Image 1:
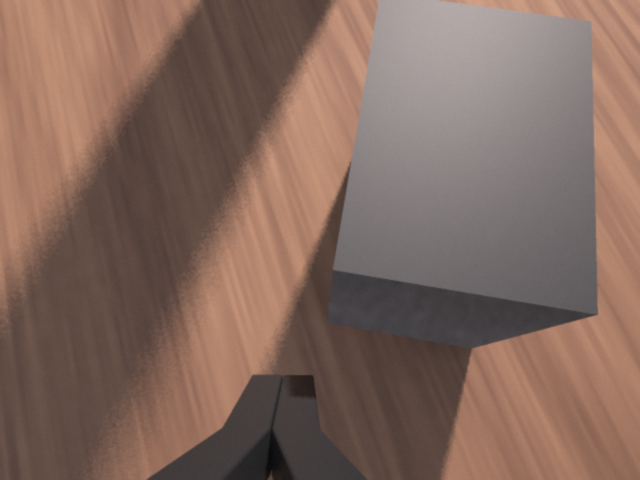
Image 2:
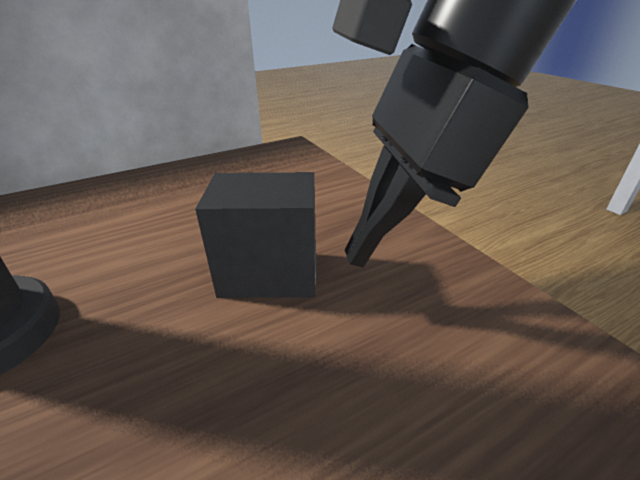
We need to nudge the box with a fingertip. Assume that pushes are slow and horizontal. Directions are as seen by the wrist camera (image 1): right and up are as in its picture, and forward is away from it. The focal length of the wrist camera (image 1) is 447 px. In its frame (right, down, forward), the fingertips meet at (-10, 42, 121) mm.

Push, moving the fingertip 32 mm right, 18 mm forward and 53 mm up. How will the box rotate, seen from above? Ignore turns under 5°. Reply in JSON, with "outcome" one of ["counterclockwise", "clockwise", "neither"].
{"outcome": "clockwise"}
